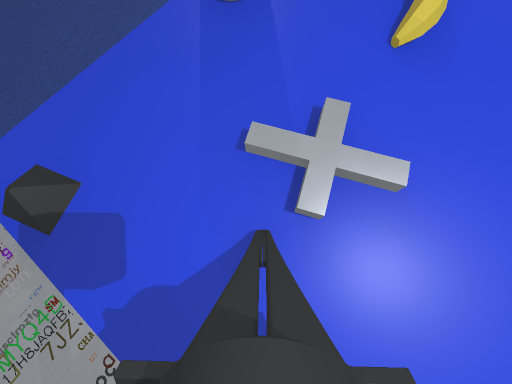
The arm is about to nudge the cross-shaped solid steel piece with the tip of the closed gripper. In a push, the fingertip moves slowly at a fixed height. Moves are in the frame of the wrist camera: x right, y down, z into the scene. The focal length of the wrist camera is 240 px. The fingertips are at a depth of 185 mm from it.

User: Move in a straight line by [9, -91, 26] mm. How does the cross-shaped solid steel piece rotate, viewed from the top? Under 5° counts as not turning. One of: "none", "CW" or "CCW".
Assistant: CW
